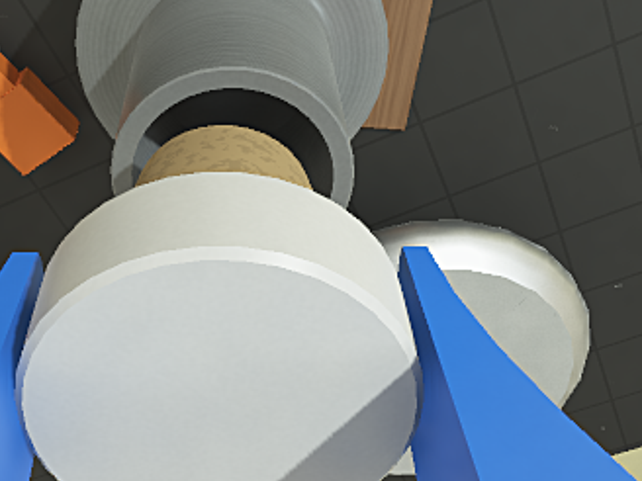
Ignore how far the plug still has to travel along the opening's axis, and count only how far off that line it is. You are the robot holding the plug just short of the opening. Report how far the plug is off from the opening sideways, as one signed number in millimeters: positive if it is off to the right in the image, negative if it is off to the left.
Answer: -1.5 mm
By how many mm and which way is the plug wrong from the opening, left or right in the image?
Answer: 1.5 mm left
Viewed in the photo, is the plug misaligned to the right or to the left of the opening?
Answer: Left
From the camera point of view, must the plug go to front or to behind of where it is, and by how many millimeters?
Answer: To behind, 2.1 mm
